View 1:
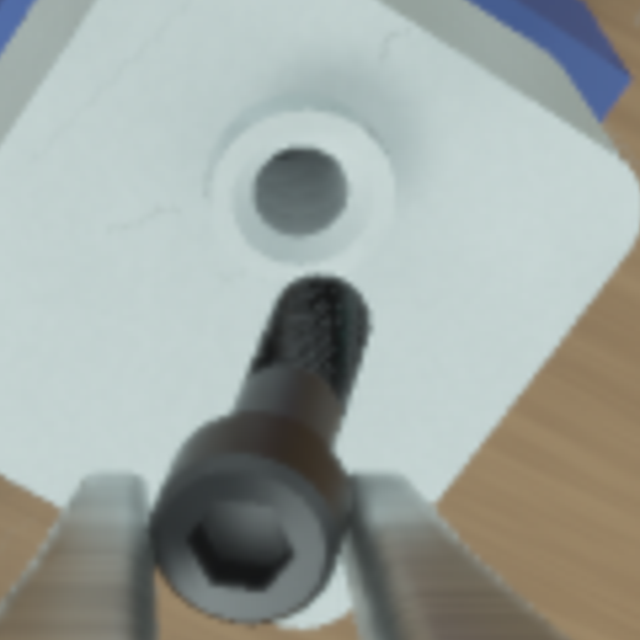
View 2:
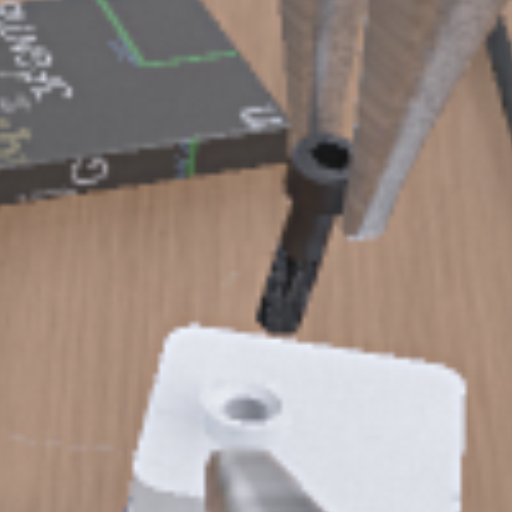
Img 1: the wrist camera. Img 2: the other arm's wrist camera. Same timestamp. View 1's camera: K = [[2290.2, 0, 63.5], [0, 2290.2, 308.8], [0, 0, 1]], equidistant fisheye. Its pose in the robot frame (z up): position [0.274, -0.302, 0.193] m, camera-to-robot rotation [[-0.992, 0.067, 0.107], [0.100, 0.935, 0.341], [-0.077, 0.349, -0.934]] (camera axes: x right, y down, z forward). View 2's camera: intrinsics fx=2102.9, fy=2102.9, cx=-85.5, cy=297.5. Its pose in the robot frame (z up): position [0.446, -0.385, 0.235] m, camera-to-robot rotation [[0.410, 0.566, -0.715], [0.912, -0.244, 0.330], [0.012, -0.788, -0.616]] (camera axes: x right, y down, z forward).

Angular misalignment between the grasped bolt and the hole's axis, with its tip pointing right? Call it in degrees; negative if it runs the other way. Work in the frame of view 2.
-7
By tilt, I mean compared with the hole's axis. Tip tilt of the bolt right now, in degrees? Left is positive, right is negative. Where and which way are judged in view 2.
+7°
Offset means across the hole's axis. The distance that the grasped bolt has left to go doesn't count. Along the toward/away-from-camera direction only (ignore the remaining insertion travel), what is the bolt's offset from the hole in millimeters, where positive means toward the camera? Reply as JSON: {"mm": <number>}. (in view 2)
{"mm": -1.5}
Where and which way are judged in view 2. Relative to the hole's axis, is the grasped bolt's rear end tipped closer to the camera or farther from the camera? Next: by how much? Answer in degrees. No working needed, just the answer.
12° closer
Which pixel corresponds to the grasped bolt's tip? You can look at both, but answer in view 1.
(322, 317)
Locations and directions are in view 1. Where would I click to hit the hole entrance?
(302, 199)
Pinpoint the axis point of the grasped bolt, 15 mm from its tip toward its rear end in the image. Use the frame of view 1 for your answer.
(284, 425)
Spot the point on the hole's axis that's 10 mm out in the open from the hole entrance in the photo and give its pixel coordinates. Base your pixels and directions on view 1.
(319, 258)
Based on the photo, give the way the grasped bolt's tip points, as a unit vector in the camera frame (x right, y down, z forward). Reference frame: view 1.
[0.24, -0.38, 0.90]
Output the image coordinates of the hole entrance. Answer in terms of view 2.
(247, 402)
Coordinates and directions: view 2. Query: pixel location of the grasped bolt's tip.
(277, 320)
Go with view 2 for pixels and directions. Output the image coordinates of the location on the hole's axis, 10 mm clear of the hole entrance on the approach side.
(256, 339)
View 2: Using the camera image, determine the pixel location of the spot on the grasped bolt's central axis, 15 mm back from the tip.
(304, 237)
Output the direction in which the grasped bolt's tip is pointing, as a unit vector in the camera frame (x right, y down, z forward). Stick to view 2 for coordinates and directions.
[-0.10, 0.69, 0.72]
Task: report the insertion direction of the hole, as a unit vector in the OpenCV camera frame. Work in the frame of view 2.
[-0.03, 0.84, 0.54]
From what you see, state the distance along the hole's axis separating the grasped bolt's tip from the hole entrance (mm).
12.4
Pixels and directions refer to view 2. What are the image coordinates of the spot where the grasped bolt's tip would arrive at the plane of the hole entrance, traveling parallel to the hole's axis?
(265, 398)
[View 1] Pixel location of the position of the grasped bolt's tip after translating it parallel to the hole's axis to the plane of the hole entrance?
(302, 240)
